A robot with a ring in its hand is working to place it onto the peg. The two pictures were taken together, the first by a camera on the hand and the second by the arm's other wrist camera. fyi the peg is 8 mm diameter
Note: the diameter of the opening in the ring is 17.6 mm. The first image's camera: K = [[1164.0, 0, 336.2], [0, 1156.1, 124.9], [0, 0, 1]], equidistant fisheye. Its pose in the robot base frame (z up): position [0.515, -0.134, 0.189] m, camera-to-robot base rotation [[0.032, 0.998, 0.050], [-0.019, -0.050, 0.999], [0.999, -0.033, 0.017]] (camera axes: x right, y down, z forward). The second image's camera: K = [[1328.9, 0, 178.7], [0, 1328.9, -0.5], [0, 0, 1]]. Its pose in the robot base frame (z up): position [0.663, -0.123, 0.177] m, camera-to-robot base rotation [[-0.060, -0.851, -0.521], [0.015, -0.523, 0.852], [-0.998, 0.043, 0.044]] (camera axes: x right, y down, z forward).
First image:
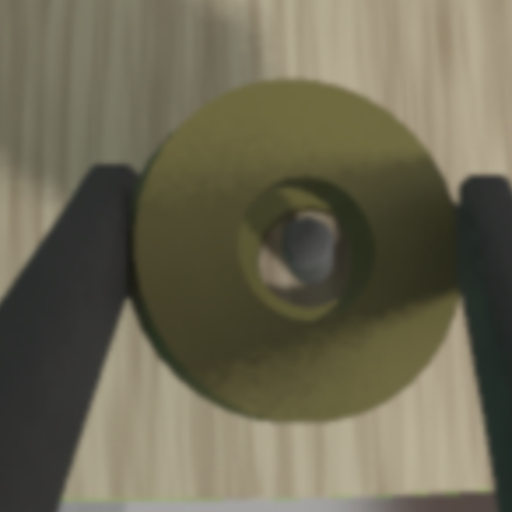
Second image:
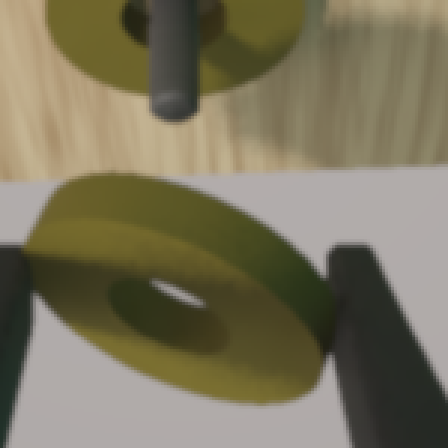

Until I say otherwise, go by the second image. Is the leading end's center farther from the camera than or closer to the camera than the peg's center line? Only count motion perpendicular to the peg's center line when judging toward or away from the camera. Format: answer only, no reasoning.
Closer
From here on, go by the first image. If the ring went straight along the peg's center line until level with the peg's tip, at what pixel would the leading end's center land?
[293, 281]
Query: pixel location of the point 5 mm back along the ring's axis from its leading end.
[301, 250]
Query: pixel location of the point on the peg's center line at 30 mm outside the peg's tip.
[303, 208]
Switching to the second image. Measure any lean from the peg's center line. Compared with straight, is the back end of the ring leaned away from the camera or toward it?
Away from the camera
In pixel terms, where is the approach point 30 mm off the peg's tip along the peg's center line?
[174, 285]
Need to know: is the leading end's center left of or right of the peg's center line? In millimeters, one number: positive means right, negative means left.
2
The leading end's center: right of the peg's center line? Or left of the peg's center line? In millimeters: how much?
Right, 2 mm
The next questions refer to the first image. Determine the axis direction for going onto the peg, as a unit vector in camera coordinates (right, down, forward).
[-0.01, 0.24, 0.97]
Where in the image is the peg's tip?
[307, 241]
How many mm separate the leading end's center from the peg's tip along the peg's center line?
31 mm
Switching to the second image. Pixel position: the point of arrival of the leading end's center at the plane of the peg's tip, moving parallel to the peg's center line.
[187, 86]
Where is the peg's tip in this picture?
[174, 112]
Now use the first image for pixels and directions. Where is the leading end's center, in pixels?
[286, 255]
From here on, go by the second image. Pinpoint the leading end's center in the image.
[188, 270]
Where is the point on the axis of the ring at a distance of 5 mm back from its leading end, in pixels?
[174, 301]
